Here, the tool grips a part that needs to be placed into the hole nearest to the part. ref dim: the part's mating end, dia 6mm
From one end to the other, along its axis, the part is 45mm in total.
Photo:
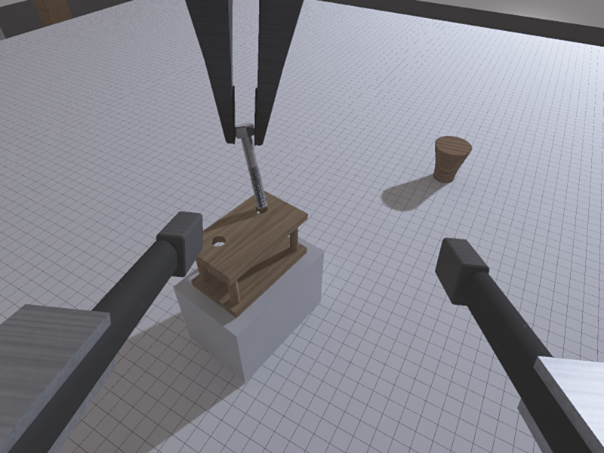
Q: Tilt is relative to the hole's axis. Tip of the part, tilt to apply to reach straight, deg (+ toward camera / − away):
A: -19.5°
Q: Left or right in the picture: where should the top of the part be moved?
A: Right
